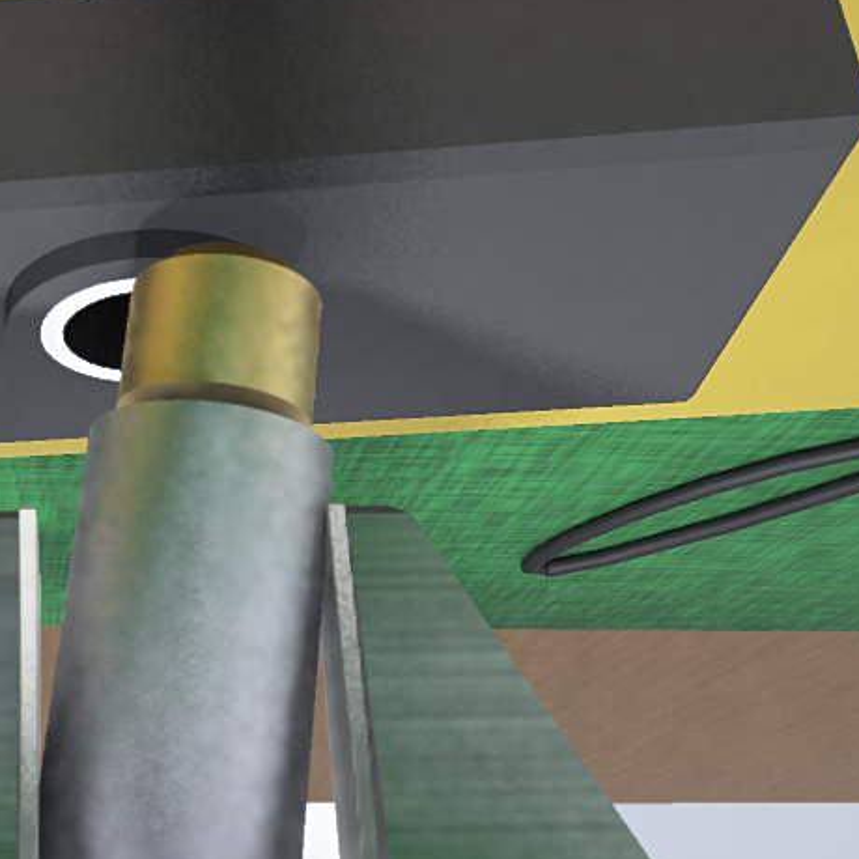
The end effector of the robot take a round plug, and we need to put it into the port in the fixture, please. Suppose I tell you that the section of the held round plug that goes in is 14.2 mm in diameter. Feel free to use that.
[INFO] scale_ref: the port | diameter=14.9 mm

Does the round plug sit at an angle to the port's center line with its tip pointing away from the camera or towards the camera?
towards
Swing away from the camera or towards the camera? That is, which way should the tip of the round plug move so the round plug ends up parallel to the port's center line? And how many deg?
4 deg away
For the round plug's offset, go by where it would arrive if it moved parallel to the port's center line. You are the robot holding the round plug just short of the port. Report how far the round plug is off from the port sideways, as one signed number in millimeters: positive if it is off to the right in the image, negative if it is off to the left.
+6.7 mm
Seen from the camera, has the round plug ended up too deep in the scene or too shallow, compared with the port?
Too shallow
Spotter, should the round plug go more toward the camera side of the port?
No
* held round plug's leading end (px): (228, 273)
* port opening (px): (148, 333)
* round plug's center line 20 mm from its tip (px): (201, 526)
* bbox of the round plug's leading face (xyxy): [164, 241, 294, 302]
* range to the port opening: 12.1 cm
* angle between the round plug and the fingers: 10 deg
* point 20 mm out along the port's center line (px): (157, 553)
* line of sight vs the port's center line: 62 deg
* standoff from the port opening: 3.2 mm
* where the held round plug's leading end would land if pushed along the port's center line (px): (226, 237)
